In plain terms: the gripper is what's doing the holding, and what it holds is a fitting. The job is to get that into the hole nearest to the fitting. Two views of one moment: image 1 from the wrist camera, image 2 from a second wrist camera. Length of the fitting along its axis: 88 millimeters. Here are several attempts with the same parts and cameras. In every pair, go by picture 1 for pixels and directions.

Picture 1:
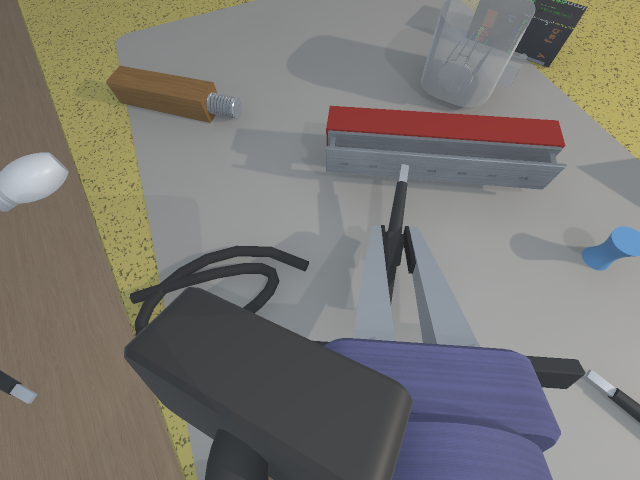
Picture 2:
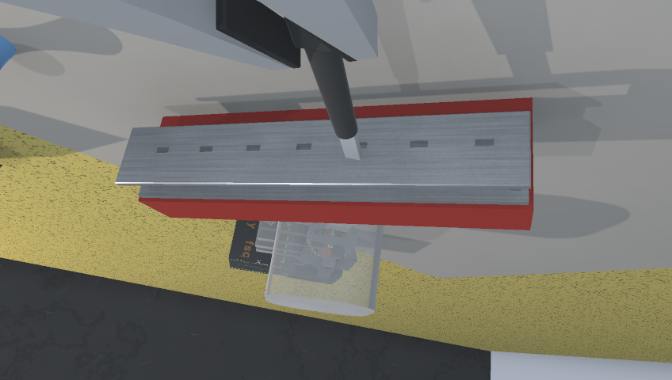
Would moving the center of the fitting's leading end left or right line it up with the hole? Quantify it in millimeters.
2 mm left

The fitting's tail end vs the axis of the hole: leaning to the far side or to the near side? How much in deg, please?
8° to the far side

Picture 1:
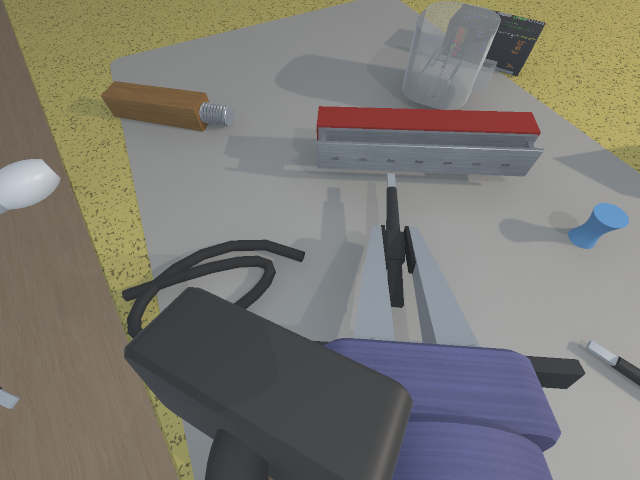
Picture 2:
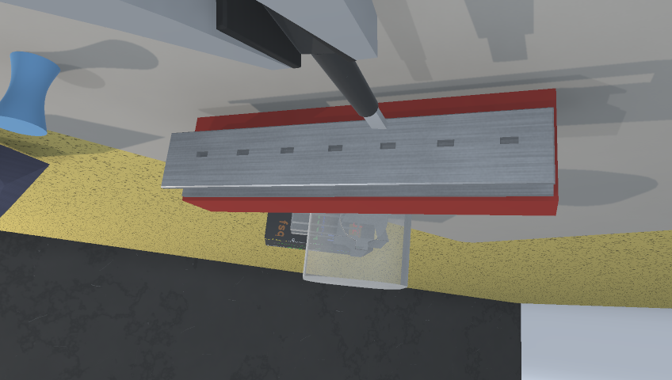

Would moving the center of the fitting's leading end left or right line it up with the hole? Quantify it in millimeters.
0 mm

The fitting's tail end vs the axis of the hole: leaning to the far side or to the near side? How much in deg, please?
2° to the far side

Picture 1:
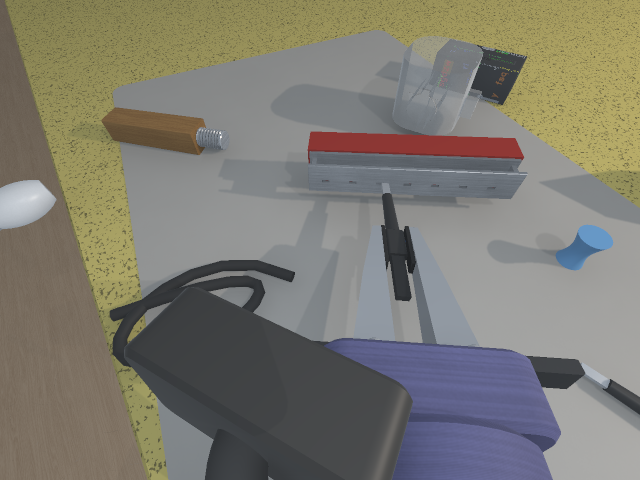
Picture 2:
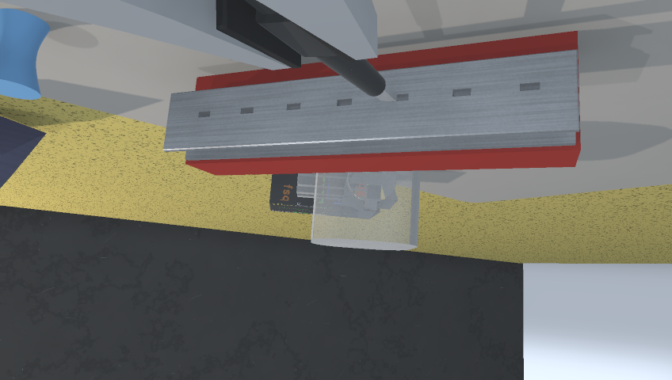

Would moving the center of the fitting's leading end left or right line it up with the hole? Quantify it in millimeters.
3 mm left

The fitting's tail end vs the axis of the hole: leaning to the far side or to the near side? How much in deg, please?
5° to the near side

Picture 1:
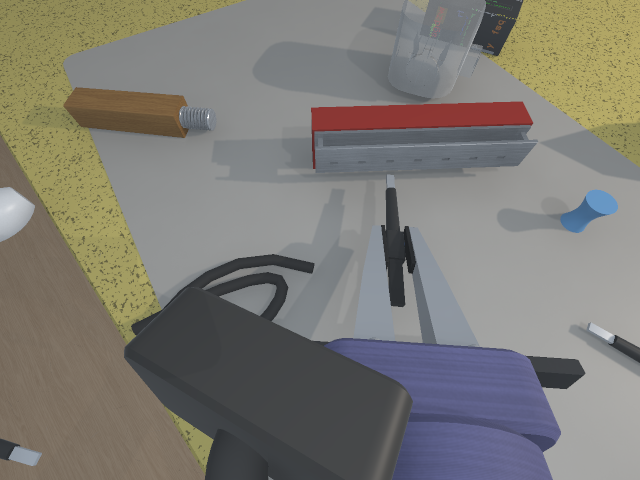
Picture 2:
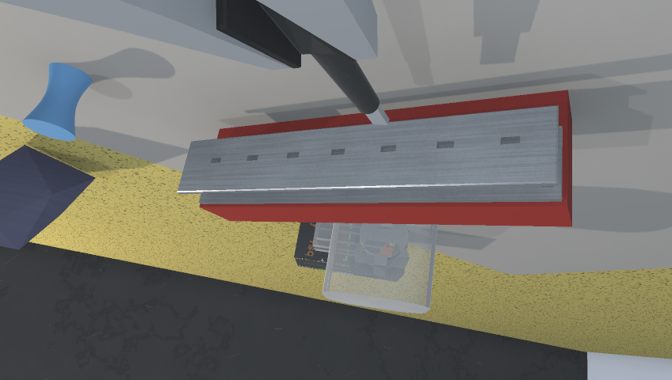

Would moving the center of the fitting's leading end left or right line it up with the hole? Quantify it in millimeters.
2 mm right

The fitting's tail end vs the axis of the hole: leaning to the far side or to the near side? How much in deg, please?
7° to the near side

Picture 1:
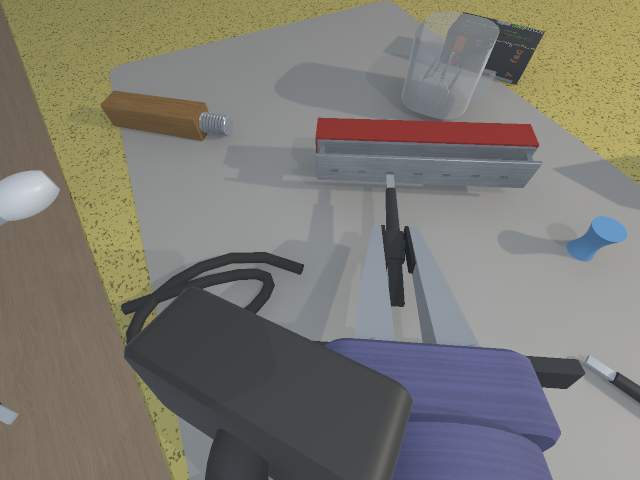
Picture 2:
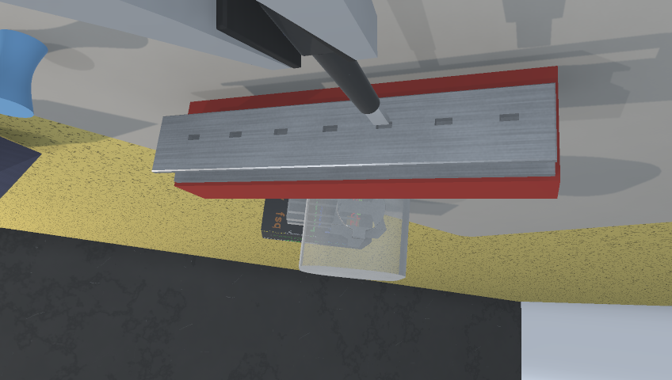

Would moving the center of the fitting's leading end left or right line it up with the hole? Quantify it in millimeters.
0 mm

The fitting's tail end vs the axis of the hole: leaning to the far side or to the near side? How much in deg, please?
0°

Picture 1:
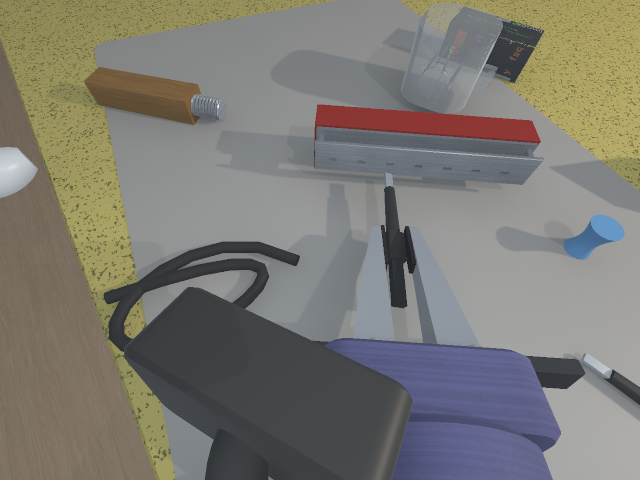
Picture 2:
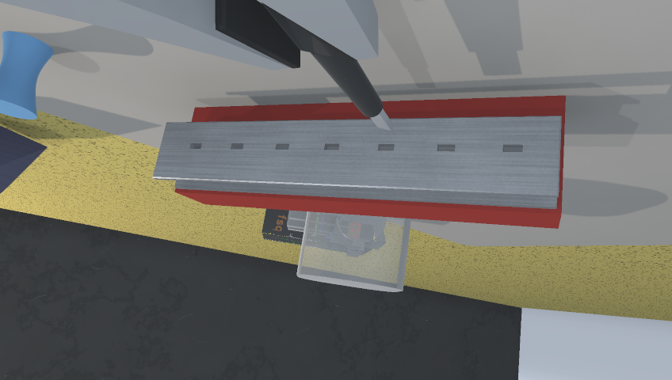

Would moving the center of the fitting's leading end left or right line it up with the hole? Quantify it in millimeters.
2 mm right

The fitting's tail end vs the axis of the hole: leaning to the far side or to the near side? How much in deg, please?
2° to the far side
